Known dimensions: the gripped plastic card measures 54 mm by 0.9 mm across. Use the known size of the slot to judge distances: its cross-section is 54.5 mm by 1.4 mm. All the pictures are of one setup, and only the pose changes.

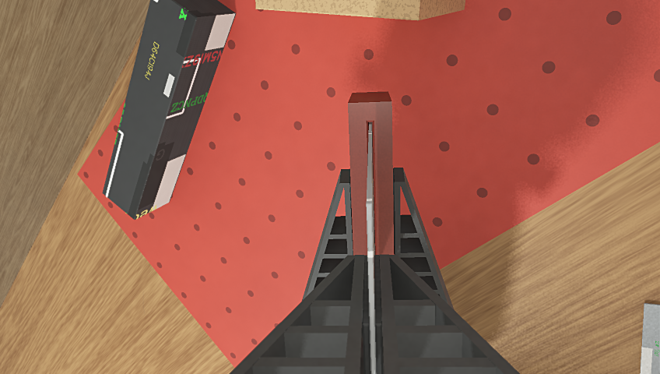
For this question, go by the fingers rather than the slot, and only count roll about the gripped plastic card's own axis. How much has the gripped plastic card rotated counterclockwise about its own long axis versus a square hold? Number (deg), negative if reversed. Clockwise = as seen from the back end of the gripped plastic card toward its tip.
0.0
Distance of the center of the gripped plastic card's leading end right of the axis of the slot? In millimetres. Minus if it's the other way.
0.0
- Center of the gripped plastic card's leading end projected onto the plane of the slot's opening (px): (372, 200)
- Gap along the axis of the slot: 2.8 mm

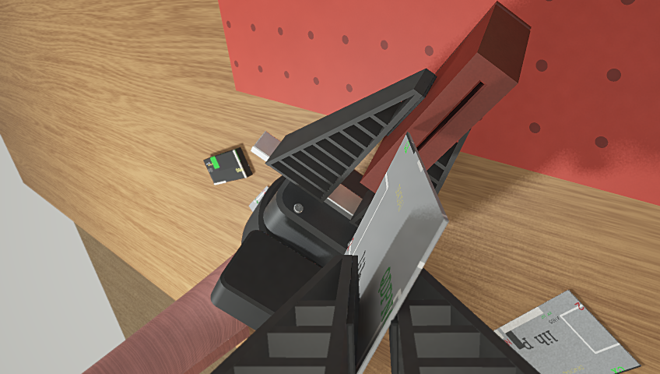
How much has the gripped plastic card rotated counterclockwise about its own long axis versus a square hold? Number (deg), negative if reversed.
-27.4
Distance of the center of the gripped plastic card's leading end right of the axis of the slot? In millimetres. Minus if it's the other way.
-8.0
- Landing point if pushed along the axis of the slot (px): (384, 176)
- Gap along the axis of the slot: 14.6 mm

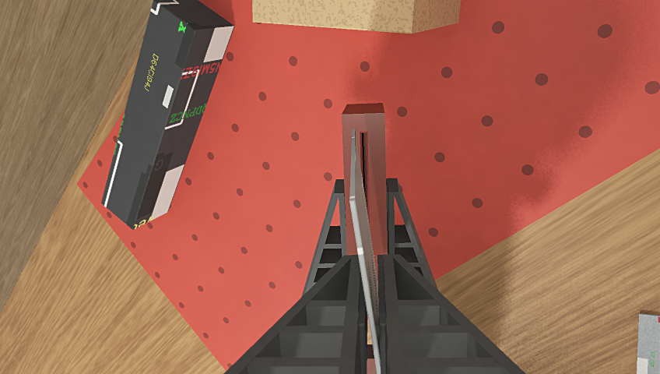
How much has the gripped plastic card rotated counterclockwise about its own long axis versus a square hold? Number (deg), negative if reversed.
6.7
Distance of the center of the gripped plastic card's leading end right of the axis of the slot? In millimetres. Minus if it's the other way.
-0.2
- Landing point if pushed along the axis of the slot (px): (365, 203)
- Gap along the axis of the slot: 3.9 mm

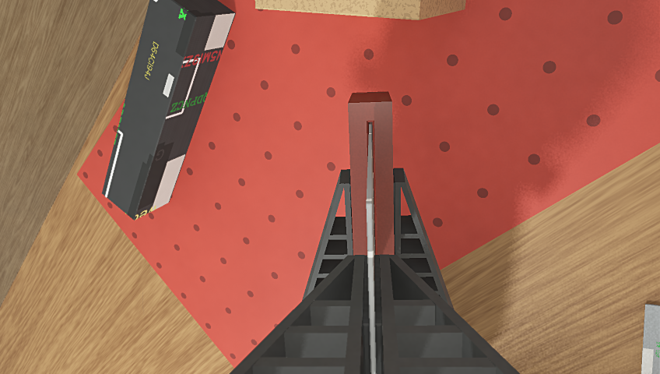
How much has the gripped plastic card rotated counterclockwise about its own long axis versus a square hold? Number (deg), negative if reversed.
0.0
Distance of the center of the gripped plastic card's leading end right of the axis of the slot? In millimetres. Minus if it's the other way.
0.0
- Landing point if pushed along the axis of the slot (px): (372, 201)
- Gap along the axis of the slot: 1.9 mm

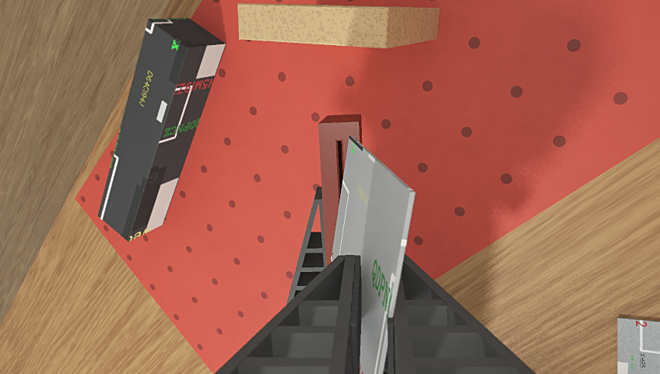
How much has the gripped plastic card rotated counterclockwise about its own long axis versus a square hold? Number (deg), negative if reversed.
-10.5
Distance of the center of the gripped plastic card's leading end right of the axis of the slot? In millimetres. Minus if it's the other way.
-1.4
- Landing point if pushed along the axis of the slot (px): (341, 203)
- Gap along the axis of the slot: 12.9 mm

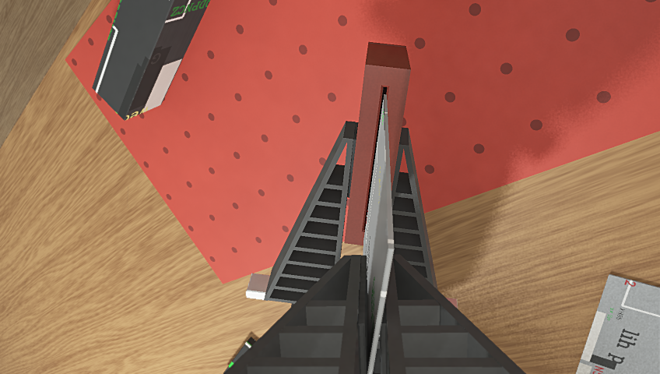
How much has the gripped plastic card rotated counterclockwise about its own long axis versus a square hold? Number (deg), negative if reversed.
-8.4
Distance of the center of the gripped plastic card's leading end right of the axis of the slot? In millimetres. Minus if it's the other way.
0.0
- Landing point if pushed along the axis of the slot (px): (374, 164)
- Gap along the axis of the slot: 7.1 mm

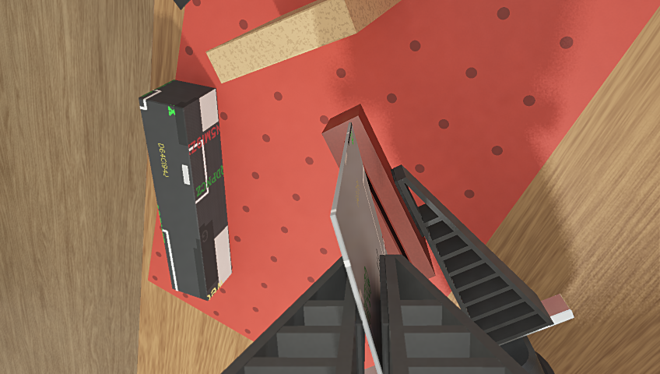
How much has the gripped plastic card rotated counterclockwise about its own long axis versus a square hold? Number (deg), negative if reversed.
13.1
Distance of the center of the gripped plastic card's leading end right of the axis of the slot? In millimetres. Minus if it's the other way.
-3.3
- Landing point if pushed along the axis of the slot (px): (370, 188)
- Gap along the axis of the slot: 12.3 mm

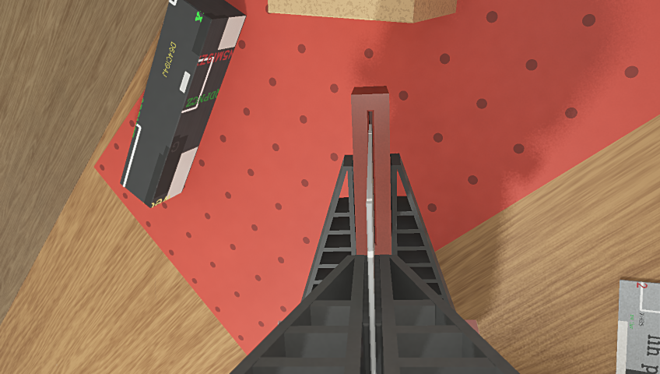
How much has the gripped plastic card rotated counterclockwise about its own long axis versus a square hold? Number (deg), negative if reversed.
0.0
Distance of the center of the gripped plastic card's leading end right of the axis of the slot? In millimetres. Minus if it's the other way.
0.0
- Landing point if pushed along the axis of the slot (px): (372, 180)
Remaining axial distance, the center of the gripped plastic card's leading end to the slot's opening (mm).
Hard to tell when looking along the axis: about 15 to 36 mm. A look from the side would settle it.
